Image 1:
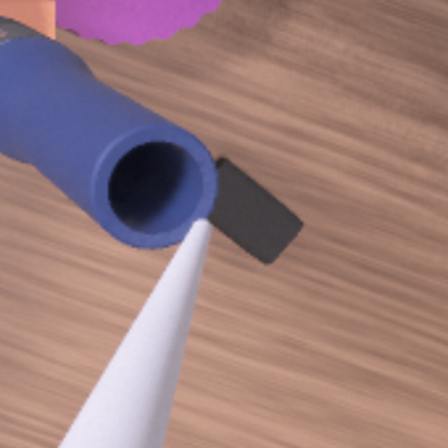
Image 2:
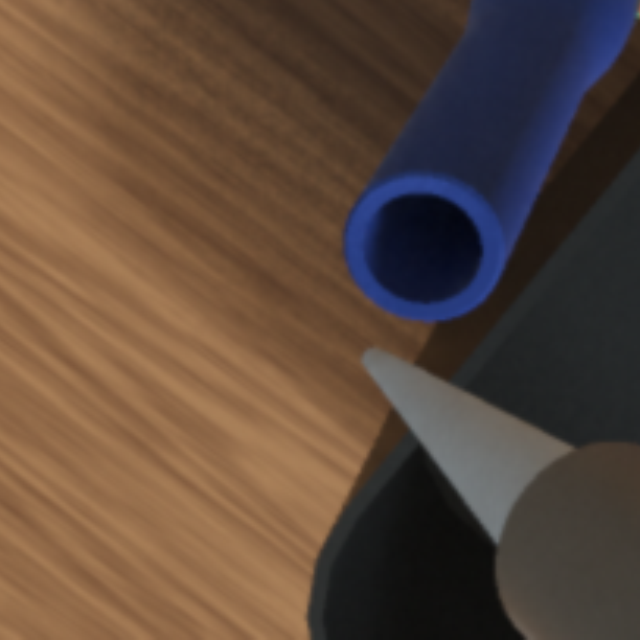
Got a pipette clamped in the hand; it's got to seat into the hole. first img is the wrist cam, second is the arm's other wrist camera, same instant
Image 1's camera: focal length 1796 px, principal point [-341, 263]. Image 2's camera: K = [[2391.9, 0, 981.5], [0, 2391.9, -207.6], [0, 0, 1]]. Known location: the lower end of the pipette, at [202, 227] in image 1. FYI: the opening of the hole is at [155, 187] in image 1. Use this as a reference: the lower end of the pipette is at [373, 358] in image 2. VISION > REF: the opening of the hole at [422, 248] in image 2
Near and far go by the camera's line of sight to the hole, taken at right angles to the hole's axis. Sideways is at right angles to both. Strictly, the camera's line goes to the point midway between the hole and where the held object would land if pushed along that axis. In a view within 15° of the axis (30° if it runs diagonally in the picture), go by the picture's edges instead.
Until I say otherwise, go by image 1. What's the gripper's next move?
Swing the pipette's back end 25.2 degrees to the right and 18.9 degrees toward the top of the picture, pivoting on its tip. Shift the pipette 0.8 mm to the right. Then slide it straight in.
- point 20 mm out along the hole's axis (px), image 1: [210, 227]
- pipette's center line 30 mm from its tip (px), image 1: [131, 403]
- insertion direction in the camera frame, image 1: [0.00, -0.23, 0.97]
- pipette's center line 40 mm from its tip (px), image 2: [562, 517]
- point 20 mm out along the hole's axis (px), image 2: [364, 354]
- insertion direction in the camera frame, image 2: [0.00, -0.23, 0.97]
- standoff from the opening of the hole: 20.1 mm
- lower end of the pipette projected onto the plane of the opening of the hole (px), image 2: [431, 251]
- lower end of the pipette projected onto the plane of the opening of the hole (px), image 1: [147, 187]

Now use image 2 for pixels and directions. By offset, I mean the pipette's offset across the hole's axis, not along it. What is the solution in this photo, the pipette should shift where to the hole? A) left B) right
A

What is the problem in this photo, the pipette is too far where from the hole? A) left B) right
B
